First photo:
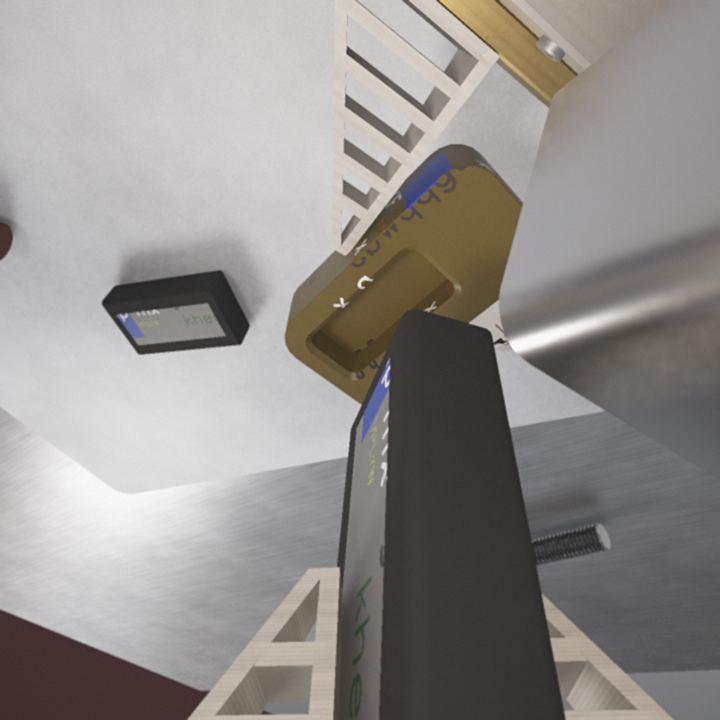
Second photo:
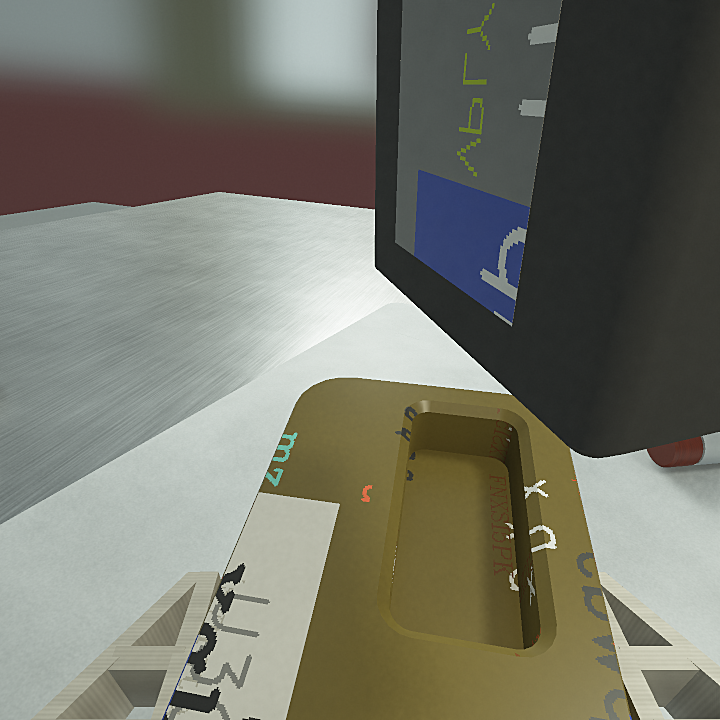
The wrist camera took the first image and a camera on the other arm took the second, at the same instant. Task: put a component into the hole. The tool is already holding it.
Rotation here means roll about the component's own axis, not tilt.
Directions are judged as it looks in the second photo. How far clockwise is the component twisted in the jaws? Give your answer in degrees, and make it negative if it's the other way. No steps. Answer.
18
